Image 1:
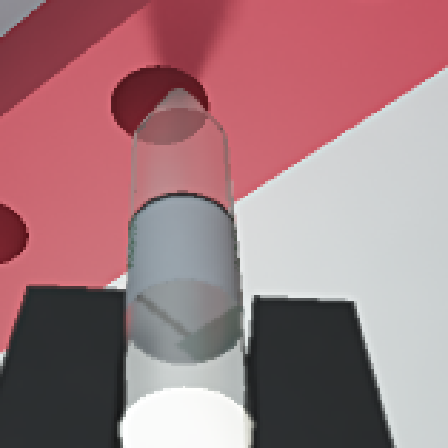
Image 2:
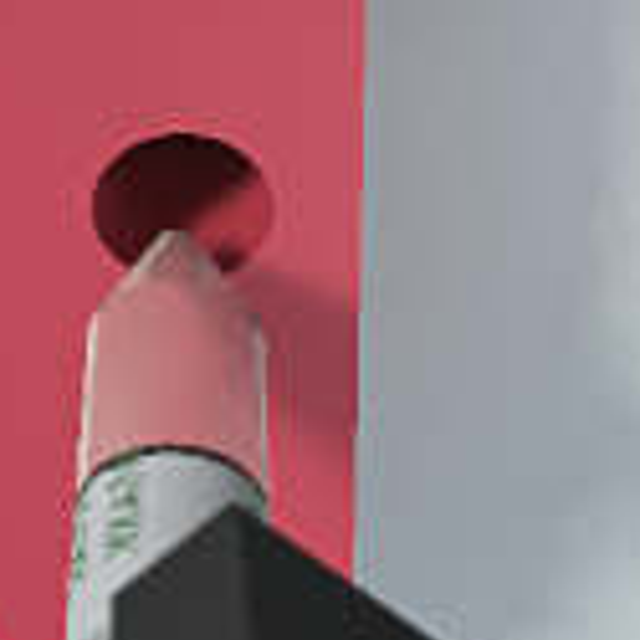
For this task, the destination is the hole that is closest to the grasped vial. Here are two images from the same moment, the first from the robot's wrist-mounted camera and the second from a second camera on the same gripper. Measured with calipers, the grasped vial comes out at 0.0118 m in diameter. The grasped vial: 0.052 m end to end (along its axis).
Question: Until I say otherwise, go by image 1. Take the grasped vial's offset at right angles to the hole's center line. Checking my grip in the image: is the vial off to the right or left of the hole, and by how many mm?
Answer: Right, 2.4 mm
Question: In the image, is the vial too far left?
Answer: No
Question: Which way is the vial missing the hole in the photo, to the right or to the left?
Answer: It's missing it to the right.
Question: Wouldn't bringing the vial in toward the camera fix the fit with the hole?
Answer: No
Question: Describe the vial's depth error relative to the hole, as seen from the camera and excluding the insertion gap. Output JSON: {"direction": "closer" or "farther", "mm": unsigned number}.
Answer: {"direction": "closer", "mm": 1.8}
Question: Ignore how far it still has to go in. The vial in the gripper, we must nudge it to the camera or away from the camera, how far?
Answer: Away from the camera, 1.8 mm.
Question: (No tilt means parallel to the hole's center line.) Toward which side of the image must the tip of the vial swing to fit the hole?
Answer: Right
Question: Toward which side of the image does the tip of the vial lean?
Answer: Left
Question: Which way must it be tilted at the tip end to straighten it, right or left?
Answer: right
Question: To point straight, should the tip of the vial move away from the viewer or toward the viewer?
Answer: toward
